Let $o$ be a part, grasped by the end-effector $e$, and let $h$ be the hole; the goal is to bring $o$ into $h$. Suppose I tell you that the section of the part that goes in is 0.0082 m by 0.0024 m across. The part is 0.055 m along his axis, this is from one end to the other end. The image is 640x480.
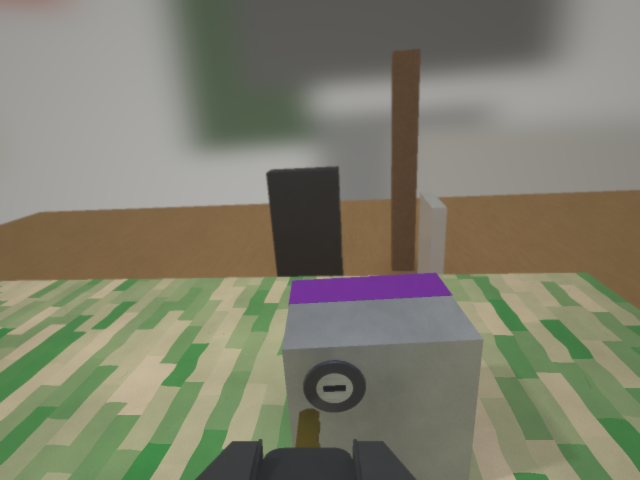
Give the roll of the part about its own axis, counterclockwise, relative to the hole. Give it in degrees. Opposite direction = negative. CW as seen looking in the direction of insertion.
-3
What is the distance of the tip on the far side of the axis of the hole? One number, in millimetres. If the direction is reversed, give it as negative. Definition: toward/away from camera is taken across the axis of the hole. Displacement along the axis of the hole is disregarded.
8.3
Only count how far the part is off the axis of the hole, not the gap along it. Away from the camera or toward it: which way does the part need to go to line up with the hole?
toward
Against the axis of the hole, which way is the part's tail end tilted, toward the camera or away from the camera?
Toward
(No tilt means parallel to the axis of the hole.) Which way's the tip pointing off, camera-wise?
Away from the camera.
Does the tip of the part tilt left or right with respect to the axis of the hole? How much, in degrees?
1° left
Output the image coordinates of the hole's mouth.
[334, 388]
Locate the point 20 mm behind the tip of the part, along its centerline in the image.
[309, 437]
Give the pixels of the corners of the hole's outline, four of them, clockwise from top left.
[322, 385], [345, 384], [346, 391], [323, 392]
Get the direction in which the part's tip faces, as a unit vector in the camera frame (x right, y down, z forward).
[-0.01, 0.04, 1.00]
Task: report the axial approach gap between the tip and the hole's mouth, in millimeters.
3.0
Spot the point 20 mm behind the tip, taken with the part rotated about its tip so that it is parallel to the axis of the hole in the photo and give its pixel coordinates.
[308, 457]
